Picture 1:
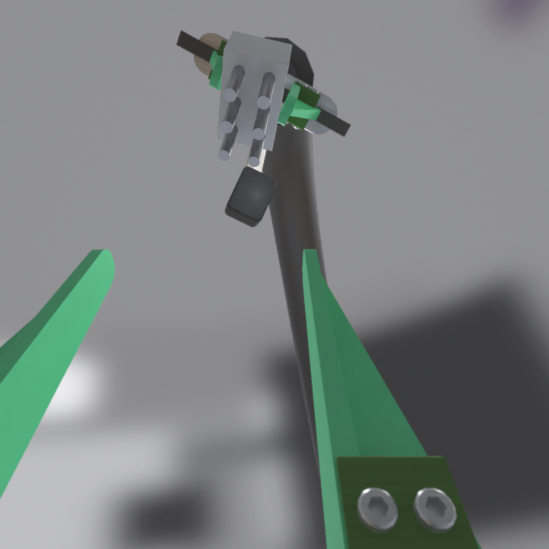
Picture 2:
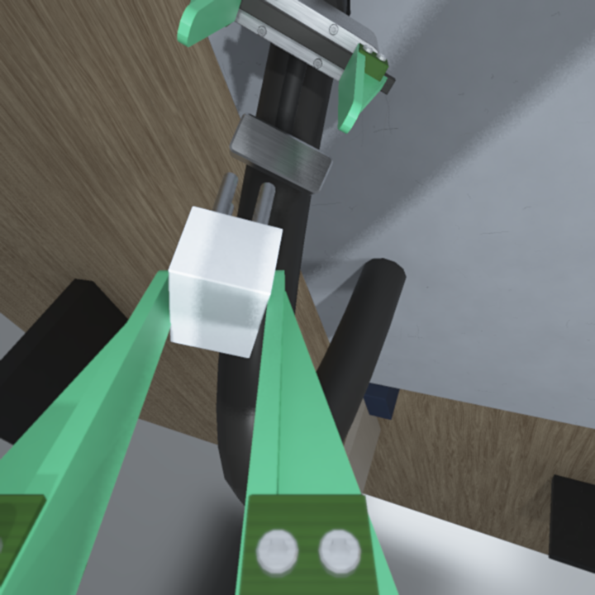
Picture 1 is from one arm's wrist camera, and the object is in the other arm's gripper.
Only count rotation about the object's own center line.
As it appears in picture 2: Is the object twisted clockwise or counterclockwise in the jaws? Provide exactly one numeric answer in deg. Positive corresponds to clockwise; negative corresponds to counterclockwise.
14
